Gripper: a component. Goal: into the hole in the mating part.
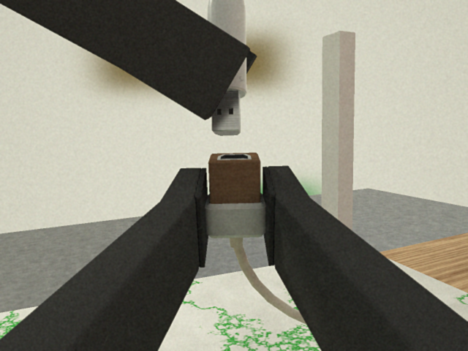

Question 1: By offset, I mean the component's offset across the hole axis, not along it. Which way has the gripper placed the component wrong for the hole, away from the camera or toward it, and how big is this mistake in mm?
Toward the camera, 3 mm.
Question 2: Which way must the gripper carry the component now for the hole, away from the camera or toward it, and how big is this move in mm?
Away from the camera, 3 mm.
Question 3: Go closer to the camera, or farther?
Farther.
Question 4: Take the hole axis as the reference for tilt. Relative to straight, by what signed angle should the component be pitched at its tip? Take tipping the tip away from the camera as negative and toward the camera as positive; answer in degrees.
-19°
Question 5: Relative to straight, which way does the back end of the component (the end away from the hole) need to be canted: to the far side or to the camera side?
Camera side
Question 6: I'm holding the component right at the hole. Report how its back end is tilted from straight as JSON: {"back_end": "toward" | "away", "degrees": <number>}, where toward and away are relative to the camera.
{"back_end": "away", "degrees": 19}
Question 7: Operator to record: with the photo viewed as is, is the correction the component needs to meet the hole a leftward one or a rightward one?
Rightward
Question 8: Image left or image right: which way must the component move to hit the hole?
Image right
